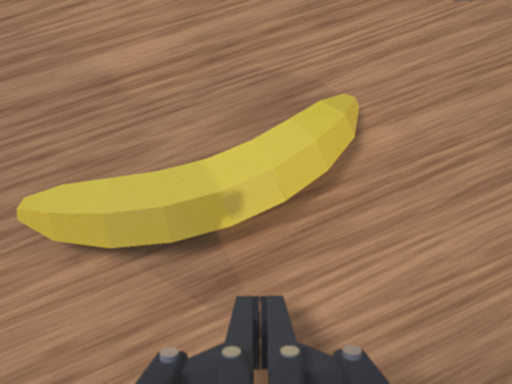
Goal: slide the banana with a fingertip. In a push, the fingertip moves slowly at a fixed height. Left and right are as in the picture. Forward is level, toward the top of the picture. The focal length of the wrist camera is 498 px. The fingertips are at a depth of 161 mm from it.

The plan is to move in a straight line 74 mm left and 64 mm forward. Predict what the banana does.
It slides, and turns clockwise by about 30° (seen from above).

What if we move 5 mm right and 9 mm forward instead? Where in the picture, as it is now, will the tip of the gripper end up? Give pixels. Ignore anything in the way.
(275, 294)

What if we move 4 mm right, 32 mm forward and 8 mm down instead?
(270, 241)
